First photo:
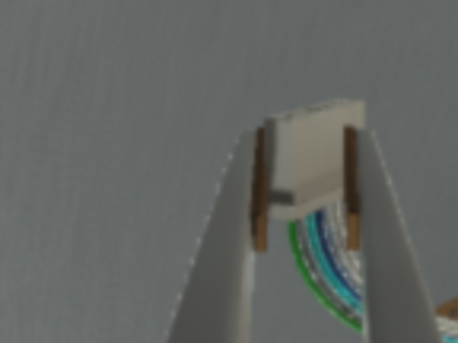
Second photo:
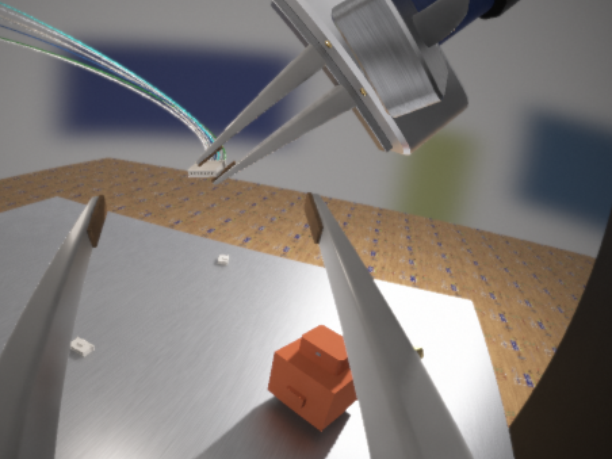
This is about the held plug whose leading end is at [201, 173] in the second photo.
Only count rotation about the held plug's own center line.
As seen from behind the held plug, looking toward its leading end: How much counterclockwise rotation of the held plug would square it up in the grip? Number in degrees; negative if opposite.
-31

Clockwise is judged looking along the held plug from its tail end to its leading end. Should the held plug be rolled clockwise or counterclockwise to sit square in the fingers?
Clockwise

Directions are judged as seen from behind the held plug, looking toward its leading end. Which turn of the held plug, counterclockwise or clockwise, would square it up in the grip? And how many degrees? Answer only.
Clockwise, 31°

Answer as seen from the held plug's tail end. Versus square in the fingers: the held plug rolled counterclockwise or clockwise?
Counterclockwise
